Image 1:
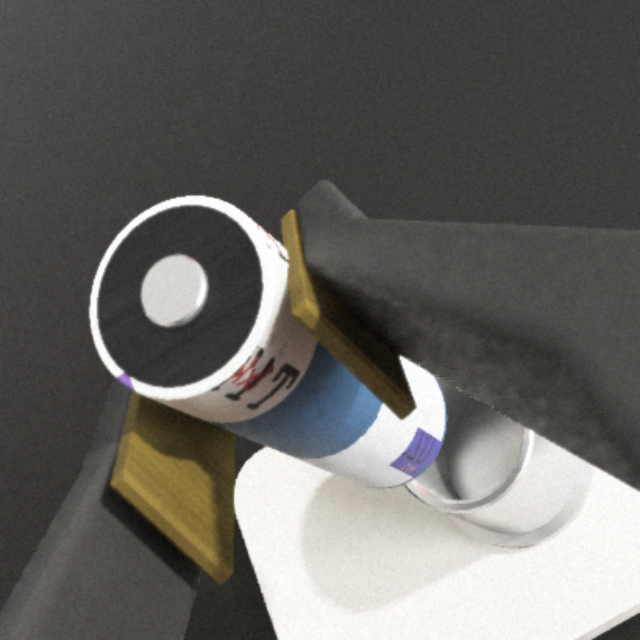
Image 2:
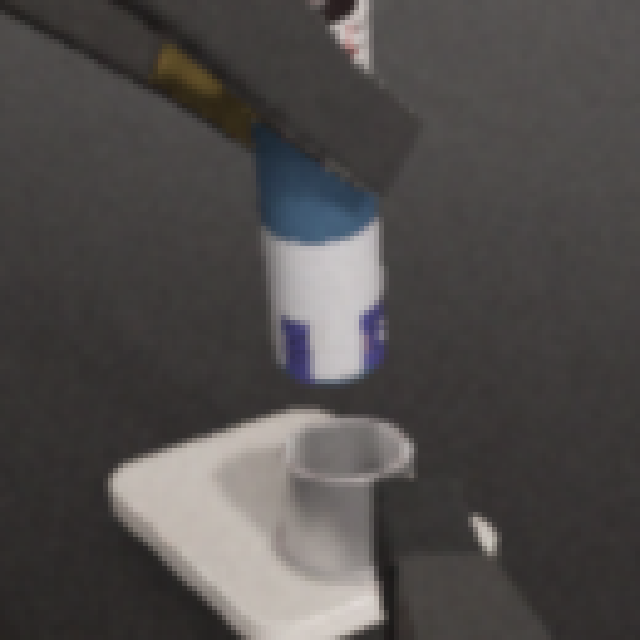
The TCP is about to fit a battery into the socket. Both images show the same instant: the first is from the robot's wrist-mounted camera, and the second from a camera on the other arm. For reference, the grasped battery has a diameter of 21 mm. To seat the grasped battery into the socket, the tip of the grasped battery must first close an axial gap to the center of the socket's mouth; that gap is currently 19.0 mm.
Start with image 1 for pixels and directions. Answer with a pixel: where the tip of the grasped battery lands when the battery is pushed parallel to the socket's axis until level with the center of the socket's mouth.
(433, 443)
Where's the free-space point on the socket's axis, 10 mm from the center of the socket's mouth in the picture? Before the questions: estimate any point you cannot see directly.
(429, 415)
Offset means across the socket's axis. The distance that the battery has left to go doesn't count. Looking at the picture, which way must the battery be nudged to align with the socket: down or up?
Up
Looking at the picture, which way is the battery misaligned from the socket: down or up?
Down
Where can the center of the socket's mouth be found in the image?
(456, 429)
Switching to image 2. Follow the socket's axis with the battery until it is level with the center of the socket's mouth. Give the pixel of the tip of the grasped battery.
(332, 438)
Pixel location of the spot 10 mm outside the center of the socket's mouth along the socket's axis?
(343, 402)
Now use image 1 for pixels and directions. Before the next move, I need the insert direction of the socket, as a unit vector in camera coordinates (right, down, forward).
[0.59, 0.45, 0.67]
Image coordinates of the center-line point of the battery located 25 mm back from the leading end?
(325, 383)
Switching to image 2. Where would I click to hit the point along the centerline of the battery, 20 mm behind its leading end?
(323, 264)
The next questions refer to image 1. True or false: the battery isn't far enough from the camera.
False
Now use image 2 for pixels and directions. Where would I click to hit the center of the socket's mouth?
(344, 447)
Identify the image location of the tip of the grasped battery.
(330, 352)
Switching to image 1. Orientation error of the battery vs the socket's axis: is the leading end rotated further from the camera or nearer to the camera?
Further
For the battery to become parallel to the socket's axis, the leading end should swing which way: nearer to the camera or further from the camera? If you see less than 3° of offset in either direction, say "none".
Nearer
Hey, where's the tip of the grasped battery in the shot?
(379, 416)
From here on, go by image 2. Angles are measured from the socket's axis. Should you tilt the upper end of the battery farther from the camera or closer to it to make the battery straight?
farther
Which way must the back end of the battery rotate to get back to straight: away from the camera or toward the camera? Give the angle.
Away from the camera, 11°
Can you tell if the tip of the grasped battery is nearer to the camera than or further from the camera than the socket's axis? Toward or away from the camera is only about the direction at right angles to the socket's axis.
Further
